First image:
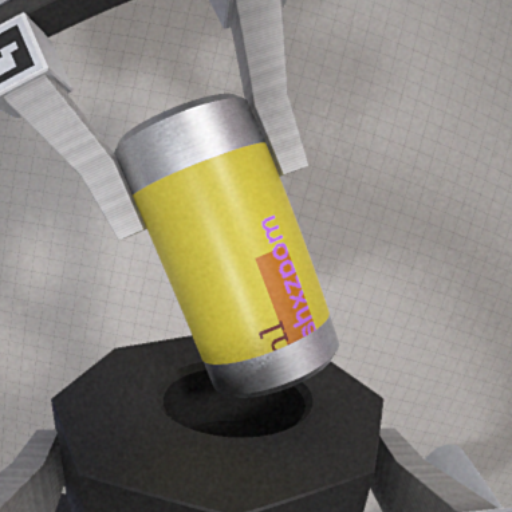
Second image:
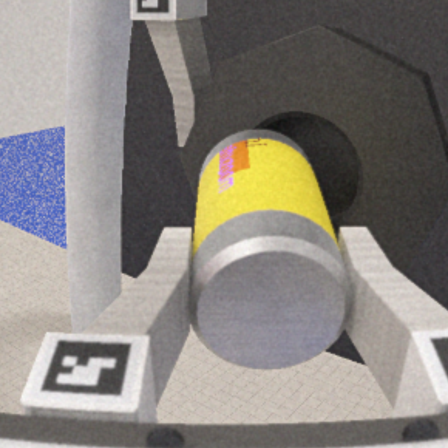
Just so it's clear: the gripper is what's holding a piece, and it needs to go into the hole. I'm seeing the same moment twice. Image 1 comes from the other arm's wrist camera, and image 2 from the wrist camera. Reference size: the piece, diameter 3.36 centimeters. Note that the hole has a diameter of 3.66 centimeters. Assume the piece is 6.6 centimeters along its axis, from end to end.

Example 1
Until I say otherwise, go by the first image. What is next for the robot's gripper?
Swing the piece's rear end 23.8° right and 6.6° to the near side, pivoting on its leading end. Move the piece 10.5 mm left and 2.5 mm to the near side. Then guide it straight in.
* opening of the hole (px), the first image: [234, 393]
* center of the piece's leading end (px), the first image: [278, 369]
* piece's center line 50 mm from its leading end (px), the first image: [203, 180]
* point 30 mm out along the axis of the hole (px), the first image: [240, 280]
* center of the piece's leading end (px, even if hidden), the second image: [256, 180]
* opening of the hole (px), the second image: [297, 177]
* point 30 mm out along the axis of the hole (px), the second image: [265, 202]
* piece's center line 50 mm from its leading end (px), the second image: [266, 271]
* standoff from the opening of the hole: 6.5 mm
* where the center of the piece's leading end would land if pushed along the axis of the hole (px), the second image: [263, 176]
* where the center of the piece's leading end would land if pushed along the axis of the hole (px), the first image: [276, 391]
